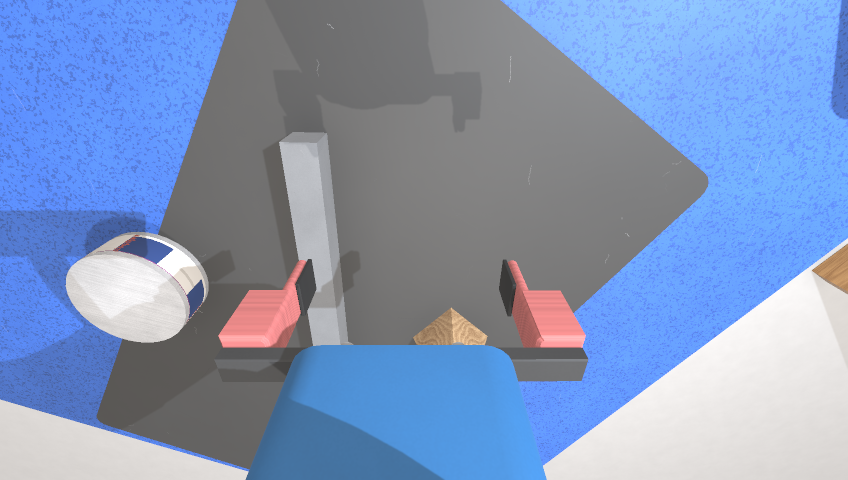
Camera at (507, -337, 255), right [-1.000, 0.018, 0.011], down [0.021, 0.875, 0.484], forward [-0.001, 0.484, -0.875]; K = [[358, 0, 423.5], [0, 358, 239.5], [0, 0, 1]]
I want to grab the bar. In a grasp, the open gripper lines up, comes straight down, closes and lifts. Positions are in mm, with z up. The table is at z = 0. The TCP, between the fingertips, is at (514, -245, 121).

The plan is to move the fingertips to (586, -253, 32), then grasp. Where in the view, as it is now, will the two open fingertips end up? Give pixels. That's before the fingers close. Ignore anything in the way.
(238, 190) and (366, 191)

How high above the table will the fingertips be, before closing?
32 mm

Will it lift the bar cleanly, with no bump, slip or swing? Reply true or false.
false
